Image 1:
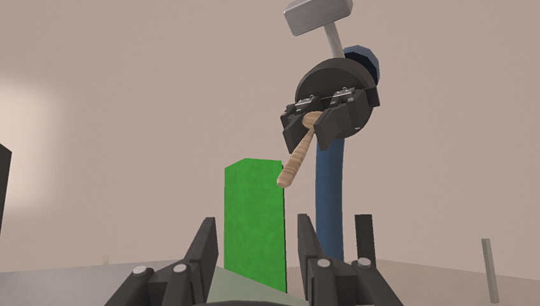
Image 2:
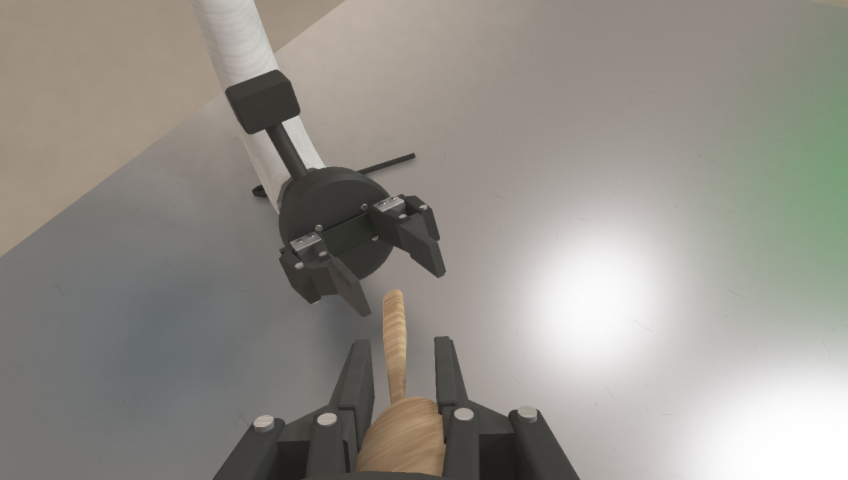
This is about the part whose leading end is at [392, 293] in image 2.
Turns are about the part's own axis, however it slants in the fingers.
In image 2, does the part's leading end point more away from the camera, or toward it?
Away
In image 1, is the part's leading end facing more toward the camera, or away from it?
Toward
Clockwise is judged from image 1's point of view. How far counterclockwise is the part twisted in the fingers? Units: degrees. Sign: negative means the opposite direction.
-27
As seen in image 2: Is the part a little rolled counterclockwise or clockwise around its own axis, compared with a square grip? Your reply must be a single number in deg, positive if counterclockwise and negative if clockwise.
27
